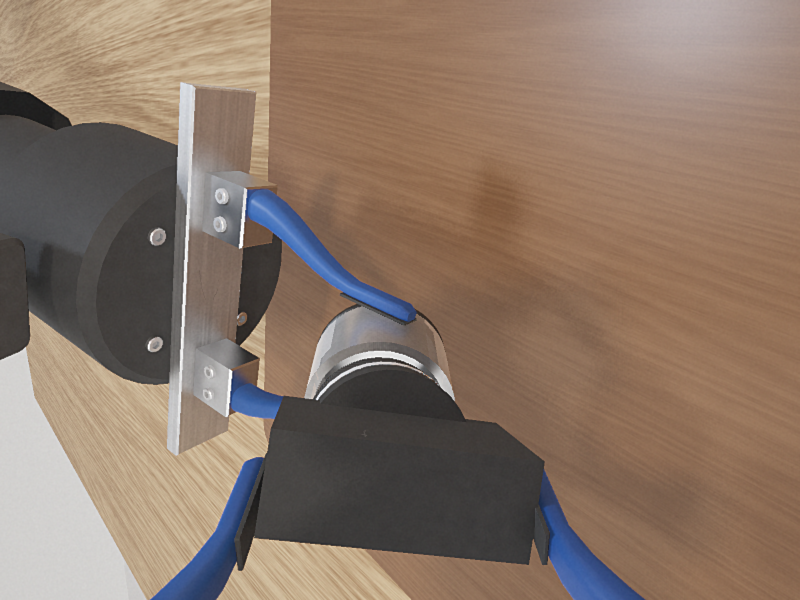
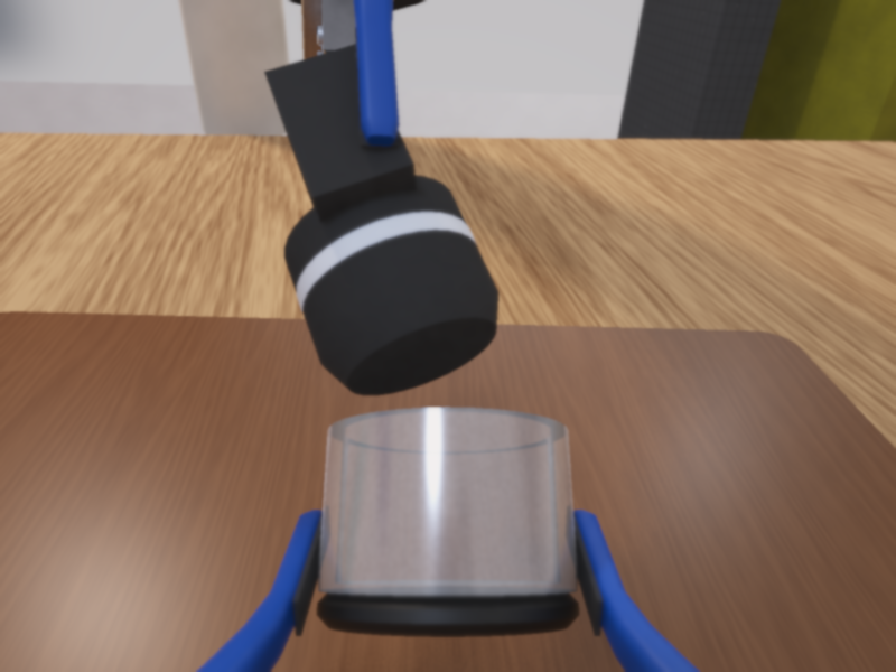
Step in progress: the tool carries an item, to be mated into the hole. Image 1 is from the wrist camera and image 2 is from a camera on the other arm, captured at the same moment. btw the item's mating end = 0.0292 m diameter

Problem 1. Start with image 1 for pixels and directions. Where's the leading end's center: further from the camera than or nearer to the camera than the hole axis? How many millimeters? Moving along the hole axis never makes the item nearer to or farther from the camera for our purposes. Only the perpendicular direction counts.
3.8 mm nearer

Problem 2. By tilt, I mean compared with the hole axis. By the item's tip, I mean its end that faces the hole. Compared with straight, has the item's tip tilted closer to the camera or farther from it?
Farther from the camera.

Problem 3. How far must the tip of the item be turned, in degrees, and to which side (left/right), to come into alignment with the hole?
5 degrees, right

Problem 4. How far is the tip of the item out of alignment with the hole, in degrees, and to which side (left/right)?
5 degrees, left

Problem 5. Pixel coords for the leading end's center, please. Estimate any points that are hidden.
[376, 423]

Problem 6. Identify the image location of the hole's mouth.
[379, 409]

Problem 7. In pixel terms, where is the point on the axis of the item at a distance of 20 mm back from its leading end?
[386, 450]

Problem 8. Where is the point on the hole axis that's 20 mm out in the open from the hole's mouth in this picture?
[378, 465]

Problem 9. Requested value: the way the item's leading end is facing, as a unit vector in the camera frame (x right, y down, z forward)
[-0.12, -0.02, 0.99]

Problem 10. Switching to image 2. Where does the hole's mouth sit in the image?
[448, 434]

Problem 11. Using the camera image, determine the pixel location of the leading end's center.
[423, 359]

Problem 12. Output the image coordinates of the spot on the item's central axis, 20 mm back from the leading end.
[379, 251]

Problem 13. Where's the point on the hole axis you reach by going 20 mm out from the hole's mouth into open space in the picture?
[448, 308]

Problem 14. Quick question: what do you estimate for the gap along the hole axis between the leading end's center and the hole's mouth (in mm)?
11.2

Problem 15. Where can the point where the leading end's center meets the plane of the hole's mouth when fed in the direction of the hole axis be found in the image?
[422, 433]

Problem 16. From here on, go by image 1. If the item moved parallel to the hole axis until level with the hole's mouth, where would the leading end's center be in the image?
[377, 395]
